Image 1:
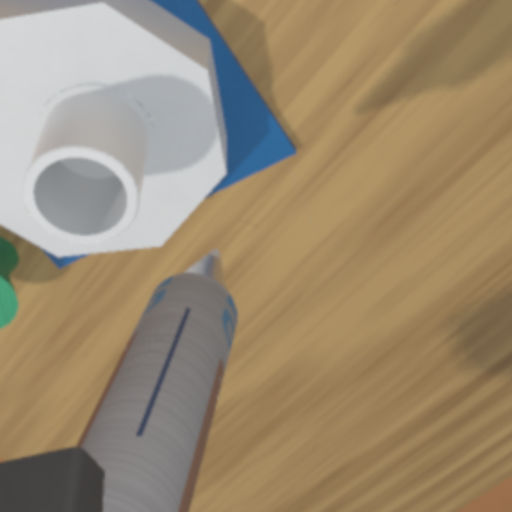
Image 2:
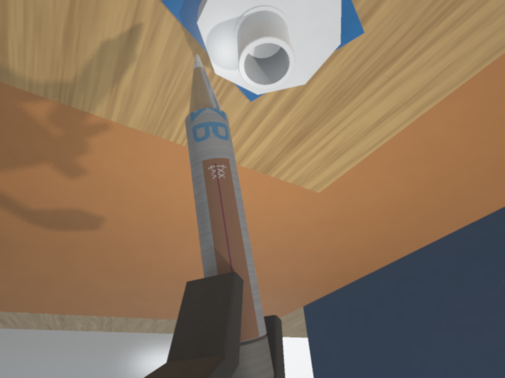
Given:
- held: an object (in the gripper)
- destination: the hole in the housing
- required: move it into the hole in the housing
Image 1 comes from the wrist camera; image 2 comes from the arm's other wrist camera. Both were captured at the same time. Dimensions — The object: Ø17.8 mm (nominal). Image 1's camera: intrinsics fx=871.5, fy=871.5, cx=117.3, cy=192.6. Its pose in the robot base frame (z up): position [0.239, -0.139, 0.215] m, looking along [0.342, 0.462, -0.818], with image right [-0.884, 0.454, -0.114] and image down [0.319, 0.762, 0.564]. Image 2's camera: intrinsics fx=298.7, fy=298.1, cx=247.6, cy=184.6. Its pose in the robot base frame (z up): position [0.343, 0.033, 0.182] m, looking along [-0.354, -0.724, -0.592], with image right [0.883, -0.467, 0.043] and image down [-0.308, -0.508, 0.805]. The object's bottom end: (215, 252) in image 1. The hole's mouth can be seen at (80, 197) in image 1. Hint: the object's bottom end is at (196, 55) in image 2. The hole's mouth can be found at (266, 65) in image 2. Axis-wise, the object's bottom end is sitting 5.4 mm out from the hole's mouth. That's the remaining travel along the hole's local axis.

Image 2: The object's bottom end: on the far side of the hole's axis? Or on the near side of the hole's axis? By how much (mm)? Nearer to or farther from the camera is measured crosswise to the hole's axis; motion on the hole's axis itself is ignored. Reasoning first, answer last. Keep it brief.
Image 2: leading end at (196, 55), hole at (266, 65)
Image 1: leading end at (215, 252), hole at (80, 197)
Let g be the gap along the axis, d the offset away from image 2's camera, and s the offset to the right in image 2
s ≈ -32.7 mm
In image 2 it looks -9.4 mm out along the axis: 0.53 g + 0.83 d + 0.16 s = -9.4
In image 1 it looks 4.4 mm out along the axis: 0.59 g - 0.79 d + 0.16 s = 4.4
Solving: g = 5.2 mm, d = -8.3 mm
So: near side, 8.3 mm
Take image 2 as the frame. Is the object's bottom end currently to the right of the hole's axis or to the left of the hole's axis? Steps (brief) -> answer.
Leading end at (196, 55), hole at (266, 65)
Gap along the axis ≈ 5.4 mm
Pushed straight in, it lands at (197, 49)
Its miss has a component of 68.8 px left
Scale that way ≈ 2.1 px/mm
Offset = 68.8 / 2.1 = 32.8 mm
So: left
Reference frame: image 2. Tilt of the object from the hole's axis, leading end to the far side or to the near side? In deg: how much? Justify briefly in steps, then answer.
Leading end at (196, 55)
50 mm back along its center line: (211, 154)
If it were straight, that would be at (188, 133)
The difference has a component of 26.6 px to the far side
At about 1.89 px/mm, that's 26.6 / 1.89 = 14.1 mm
Its back end leans asin(14.1 / 50) = 16° that way, so its leading end points to the near side
So: near side, 16 deg
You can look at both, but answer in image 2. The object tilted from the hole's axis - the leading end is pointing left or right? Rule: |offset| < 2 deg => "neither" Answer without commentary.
left
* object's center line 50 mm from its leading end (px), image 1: (178, 351)
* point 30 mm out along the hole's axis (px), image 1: (58, 279)
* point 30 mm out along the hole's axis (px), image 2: (272, 104)
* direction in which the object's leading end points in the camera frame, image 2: [-0.18, -0.93, 0.33]
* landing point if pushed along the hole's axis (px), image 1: (216, 238)
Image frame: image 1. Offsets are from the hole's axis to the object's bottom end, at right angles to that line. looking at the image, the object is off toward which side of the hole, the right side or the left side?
the right side
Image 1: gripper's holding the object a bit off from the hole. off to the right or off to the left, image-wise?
to the right
